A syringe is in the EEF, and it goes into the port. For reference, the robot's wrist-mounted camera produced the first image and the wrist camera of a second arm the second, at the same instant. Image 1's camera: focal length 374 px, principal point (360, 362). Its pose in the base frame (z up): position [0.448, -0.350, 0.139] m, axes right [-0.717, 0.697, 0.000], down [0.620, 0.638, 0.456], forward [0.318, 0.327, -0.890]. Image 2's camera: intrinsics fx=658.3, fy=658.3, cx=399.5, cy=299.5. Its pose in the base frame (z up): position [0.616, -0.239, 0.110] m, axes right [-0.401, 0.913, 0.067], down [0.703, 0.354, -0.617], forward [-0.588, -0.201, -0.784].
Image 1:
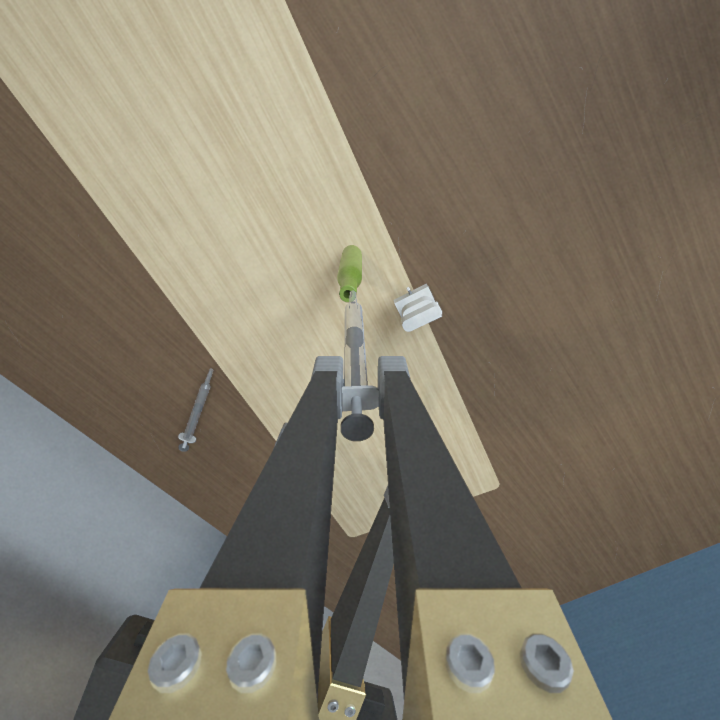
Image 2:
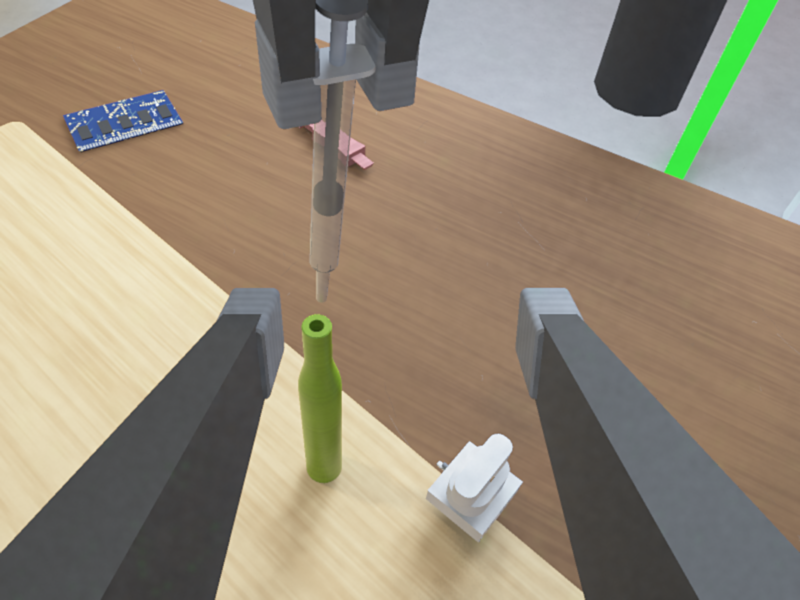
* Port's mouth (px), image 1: (347, 294)
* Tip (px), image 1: (352, 293)
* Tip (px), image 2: (321, 298)
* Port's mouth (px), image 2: (316, 325)
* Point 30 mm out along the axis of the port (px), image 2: (313, 269)
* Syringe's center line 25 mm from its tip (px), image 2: (324, 254)
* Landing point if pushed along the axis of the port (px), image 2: (322, 315)
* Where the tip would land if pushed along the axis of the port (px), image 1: (353, 288)

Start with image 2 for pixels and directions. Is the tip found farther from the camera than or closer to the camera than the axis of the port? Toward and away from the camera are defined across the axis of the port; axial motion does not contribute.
Farther

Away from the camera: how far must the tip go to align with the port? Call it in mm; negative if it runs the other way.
-4.2

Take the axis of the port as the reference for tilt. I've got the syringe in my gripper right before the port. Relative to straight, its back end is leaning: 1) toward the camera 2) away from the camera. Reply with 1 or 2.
1

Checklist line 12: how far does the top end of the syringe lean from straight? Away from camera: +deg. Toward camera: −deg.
-5°
